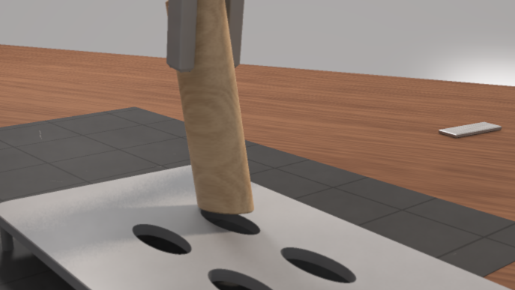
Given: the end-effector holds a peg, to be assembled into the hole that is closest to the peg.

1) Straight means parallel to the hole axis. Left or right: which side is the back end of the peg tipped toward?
Left
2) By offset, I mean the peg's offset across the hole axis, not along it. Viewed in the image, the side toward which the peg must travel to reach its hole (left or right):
Right
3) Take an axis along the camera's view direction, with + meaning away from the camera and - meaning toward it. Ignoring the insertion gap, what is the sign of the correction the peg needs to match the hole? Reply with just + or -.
-
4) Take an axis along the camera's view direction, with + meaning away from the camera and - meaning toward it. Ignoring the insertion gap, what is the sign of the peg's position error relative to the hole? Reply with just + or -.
+
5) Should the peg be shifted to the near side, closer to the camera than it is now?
Yes
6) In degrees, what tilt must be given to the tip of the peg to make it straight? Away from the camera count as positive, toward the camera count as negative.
+8°
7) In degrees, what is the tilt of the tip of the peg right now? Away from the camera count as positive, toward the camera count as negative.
-8°
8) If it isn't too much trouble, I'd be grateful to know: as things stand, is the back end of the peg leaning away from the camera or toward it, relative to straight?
Away
